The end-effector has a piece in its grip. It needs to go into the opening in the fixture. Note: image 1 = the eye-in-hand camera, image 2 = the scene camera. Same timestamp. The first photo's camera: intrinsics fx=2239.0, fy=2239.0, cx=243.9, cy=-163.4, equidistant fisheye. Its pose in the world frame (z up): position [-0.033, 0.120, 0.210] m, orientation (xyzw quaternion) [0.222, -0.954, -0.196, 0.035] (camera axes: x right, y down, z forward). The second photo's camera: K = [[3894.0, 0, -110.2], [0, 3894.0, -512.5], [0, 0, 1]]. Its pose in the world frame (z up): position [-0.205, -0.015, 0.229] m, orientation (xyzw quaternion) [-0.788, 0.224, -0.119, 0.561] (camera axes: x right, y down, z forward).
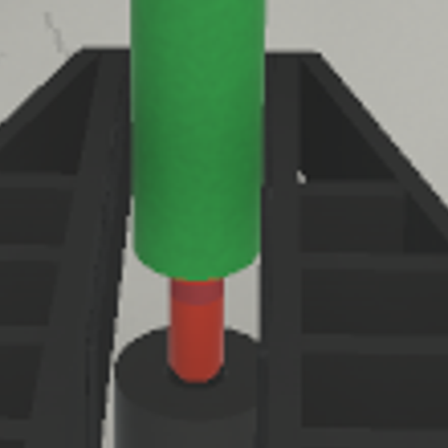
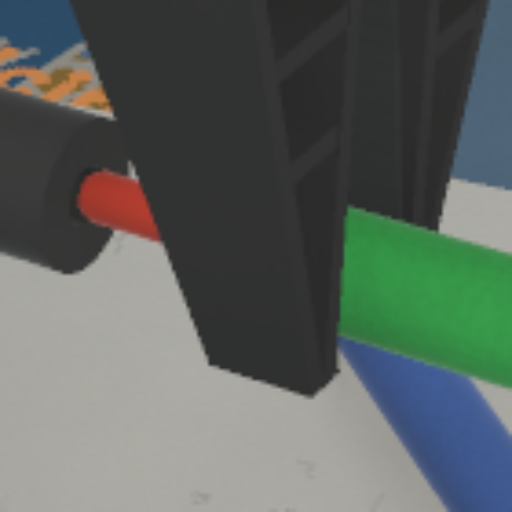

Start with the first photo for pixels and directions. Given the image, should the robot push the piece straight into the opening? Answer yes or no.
Yes. It's lined up and straight, so slide it straight in.
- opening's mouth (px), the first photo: (196, 370)
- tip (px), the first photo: (196, 368)
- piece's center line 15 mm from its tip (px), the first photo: (196, 201)
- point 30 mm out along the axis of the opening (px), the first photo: (201, 21)
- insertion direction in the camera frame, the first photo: [-0.02, 0.92, 0.39]
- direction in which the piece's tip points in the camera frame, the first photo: [-0.01, 0.92, 0.39]
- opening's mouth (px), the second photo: (85, 195)
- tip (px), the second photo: (90, 193)
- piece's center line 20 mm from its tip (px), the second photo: (314, 261)
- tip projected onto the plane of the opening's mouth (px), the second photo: (85, 192)
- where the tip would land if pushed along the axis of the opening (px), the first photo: (196, 373)
